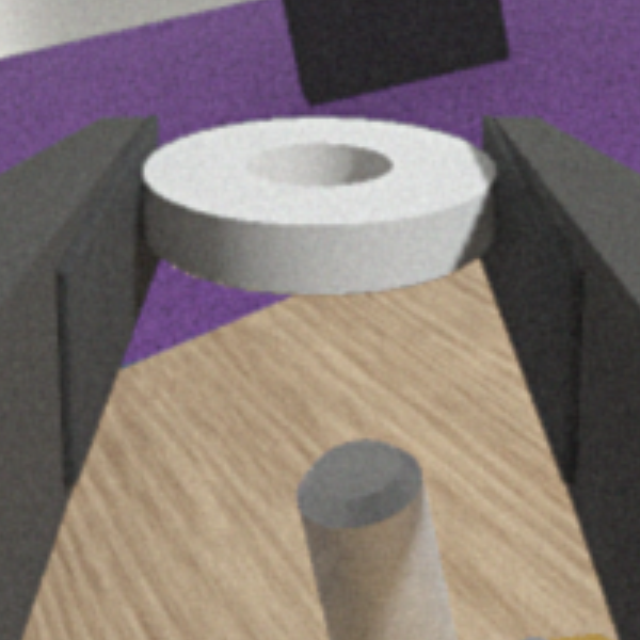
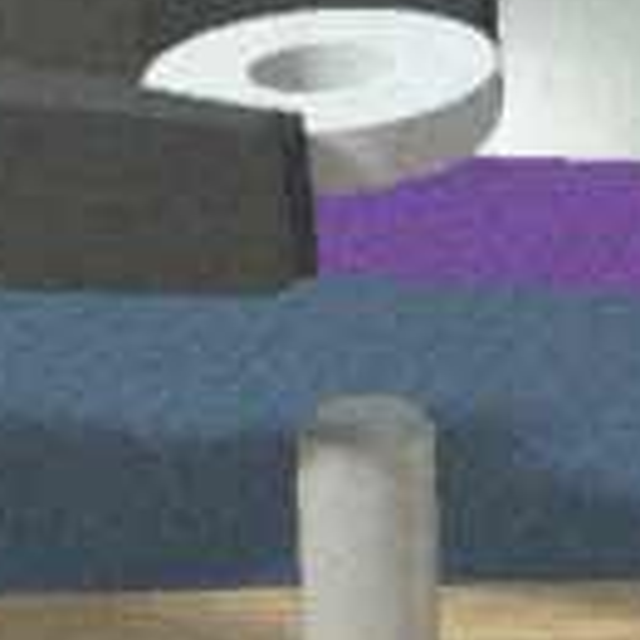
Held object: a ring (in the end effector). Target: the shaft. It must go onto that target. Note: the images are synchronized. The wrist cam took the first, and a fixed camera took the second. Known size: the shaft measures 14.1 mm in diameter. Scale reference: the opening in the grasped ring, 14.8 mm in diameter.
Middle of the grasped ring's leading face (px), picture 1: [319, 225]
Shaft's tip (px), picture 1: [355, 467]
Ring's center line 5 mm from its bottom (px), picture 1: [319, 178]
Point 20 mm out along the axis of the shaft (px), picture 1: [319, 301]
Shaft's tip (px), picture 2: [364, 409]
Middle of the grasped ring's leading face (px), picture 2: [326, 128]
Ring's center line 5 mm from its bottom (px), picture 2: [321, 81]
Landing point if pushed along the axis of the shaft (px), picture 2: [336, 412]
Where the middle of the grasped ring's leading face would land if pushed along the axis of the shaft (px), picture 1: [374, 477]
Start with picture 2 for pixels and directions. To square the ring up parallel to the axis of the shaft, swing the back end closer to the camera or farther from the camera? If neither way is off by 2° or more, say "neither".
Farther
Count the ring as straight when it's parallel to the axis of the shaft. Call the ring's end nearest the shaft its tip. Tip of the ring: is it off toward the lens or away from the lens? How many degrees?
Away from the lens, 11.6°
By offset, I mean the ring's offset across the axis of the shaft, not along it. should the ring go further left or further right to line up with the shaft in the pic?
further right
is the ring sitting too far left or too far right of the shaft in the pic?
too far left
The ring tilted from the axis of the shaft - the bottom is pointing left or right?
Right
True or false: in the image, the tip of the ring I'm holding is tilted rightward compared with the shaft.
True
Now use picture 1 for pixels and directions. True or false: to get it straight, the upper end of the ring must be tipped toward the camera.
True
